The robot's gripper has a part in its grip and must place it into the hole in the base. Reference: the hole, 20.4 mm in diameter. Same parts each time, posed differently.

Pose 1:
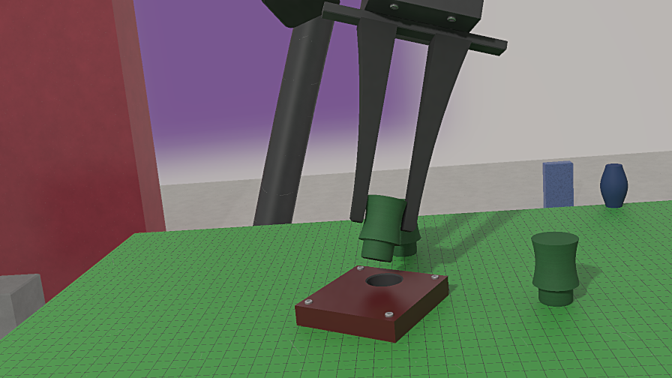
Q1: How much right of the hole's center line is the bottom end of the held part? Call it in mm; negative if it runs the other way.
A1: -3.7

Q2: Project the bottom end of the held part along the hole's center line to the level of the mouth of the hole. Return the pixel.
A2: (377, 279)

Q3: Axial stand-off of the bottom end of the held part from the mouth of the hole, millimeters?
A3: 12.1 mm

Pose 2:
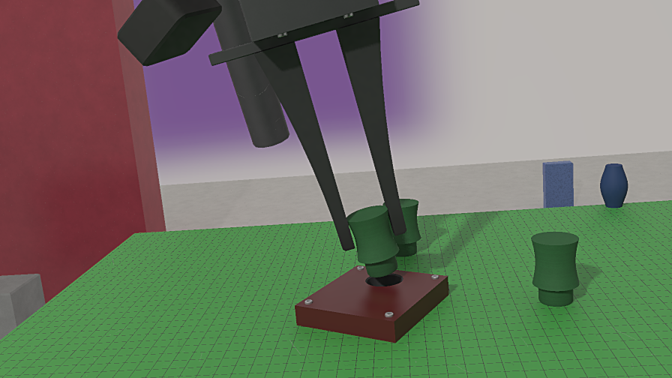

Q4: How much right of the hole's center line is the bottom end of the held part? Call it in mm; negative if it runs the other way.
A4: -0.3

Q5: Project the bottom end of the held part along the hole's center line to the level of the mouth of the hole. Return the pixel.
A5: (383, 279)

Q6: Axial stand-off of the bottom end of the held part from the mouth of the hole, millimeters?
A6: 5.4 mm

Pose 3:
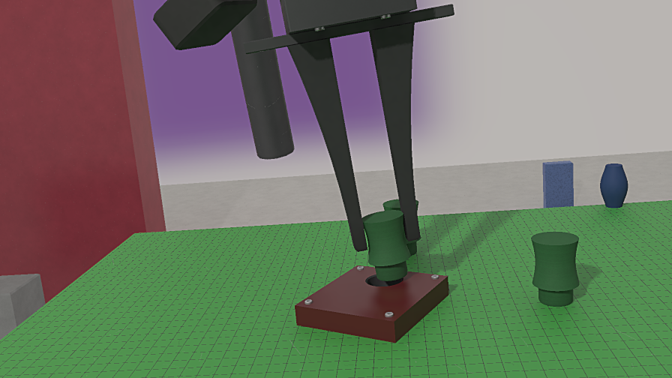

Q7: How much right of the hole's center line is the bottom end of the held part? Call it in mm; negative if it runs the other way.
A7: 4.8

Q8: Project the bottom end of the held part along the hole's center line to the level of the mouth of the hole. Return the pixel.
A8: (392, 279)

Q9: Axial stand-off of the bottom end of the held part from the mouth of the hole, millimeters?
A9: 2.2 mm

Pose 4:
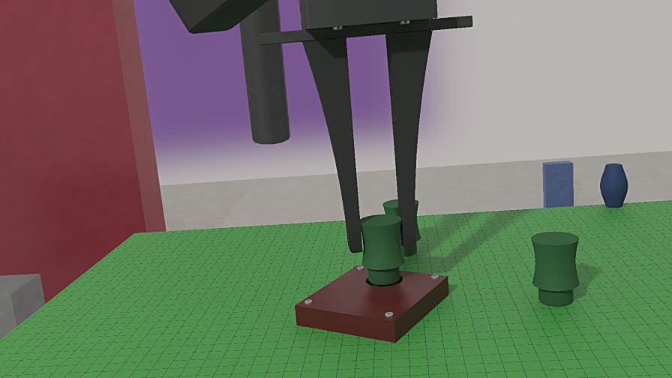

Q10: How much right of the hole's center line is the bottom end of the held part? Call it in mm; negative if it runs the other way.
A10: 0.0

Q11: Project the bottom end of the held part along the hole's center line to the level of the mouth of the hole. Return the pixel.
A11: (384, 279)

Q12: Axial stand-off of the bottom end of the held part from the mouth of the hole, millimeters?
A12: 0.1 mm

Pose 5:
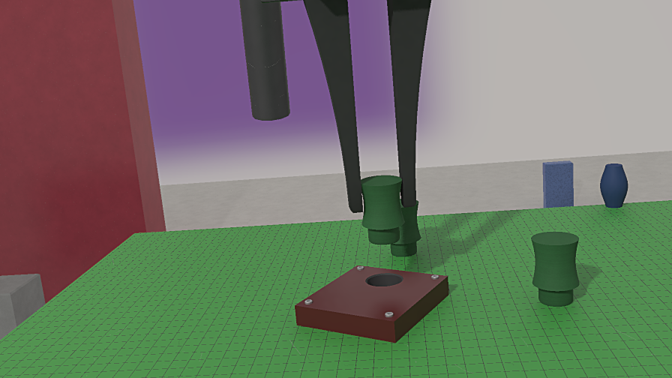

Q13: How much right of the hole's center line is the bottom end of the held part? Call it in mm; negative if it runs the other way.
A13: 1.7

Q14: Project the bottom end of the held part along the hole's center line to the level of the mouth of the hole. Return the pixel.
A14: (386, 275)

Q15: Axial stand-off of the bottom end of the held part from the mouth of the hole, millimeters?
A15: 21.7 mm

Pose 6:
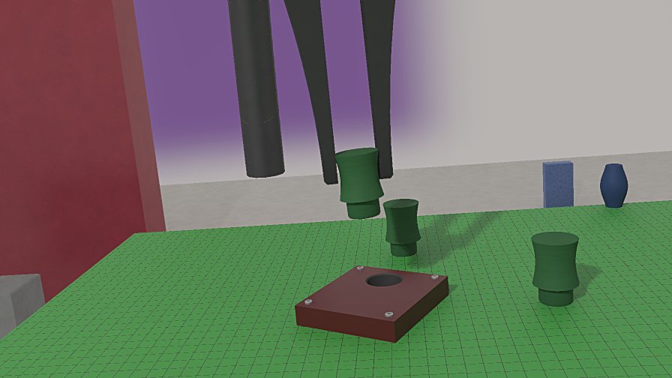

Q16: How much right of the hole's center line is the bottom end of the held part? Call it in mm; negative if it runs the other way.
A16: -8.3

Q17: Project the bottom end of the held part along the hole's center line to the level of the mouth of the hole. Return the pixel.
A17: (370, 285)

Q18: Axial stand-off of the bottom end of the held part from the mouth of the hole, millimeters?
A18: 41.3 mm

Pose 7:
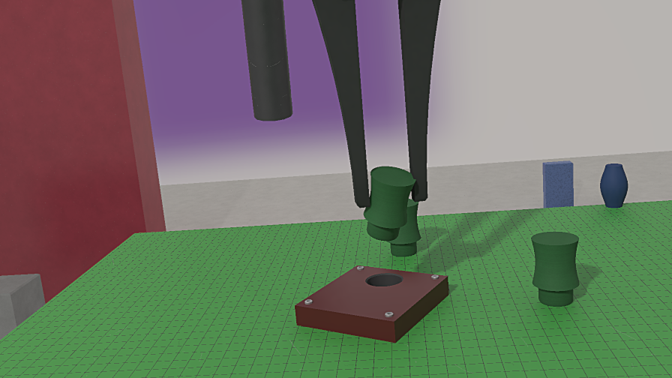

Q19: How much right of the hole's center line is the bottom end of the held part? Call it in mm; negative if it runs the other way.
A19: 0.8

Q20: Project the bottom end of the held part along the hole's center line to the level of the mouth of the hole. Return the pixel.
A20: (386, 283)

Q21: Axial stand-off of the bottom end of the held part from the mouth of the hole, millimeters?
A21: 29.6 mm

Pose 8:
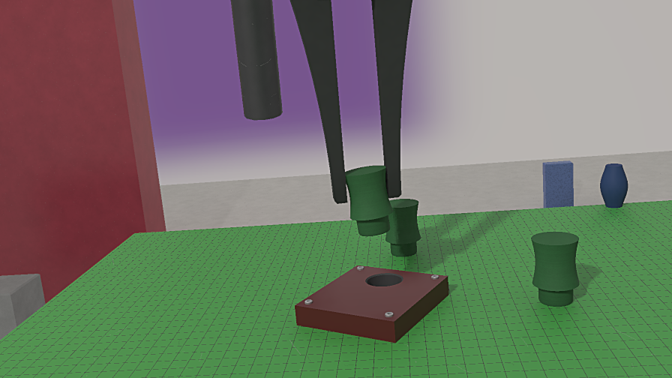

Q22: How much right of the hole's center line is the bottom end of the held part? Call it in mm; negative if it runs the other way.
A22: -3.4

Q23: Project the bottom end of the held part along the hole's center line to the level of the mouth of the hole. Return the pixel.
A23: (378, 281)

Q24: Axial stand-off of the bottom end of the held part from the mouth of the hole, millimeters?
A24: 29.8 mm
